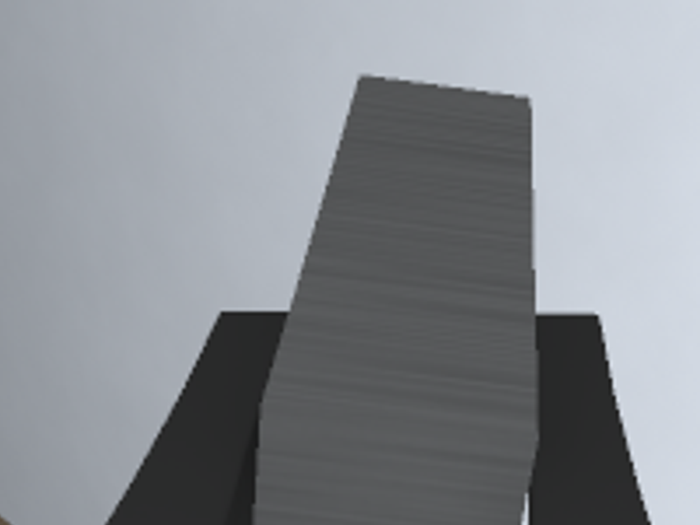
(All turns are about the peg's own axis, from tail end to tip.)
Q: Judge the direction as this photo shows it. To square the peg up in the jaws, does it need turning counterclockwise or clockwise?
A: counterclockwise
